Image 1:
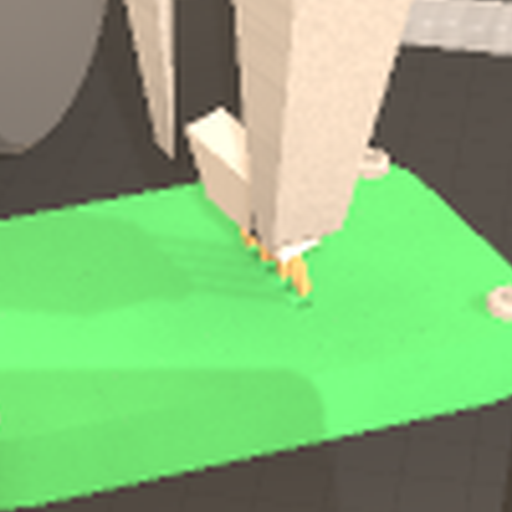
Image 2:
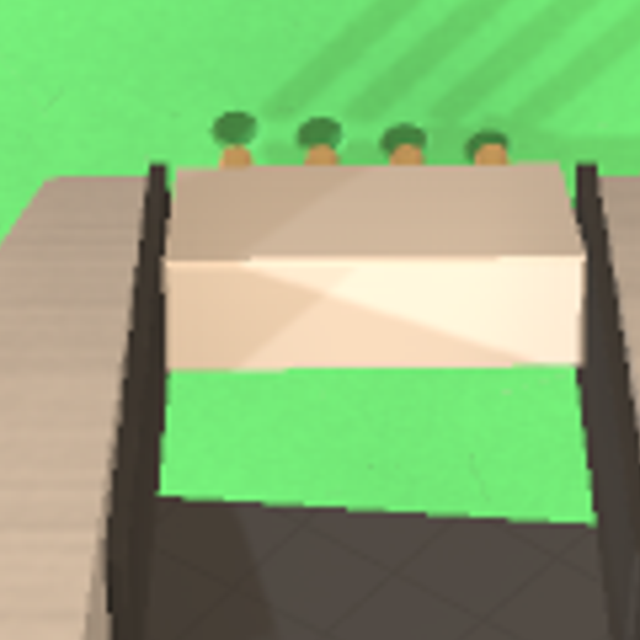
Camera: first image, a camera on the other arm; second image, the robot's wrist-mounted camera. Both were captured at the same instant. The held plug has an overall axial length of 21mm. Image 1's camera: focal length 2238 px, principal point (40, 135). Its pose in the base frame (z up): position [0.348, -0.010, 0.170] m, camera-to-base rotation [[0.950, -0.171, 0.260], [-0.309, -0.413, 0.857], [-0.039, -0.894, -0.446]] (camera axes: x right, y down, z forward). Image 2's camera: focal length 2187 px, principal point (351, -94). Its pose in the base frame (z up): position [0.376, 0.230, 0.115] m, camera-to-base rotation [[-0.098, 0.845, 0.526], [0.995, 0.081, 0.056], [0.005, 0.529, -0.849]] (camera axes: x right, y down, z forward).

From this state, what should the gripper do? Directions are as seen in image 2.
Swing the held plug's tail end 16° away from the viewer, pivoting on its leading end. Roll it 6° clockwise, as seen from its tail end. Then guide it straight in.
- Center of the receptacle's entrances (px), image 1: (277, 277)
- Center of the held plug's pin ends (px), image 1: (277, 265)
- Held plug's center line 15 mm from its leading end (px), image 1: (250, 180)
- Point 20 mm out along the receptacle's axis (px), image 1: (278, 150)
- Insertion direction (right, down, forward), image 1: [0.04, 0.89, 0.45]
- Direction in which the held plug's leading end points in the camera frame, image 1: [0.30, 0.80, 0.51]
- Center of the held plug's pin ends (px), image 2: (364, 160)
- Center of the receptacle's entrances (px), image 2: (363, 141)
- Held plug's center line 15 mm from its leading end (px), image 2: (371, 267)
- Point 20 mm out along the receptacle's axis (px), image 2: (367, 376)
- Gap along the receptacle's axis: 2 mm
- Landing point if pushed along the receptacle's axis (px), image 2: (364, 141)
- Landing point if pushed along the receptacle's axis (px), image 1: (277, 277)
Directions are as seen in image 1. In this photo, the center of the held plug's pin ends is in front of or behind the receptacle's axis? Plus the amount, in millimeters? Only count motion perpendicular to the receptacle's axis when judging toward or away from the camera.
0 mm
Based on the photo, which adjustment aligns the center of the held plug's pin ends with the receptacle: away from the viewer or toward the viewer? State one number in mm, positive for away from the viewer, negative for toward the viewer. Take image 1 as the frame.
0
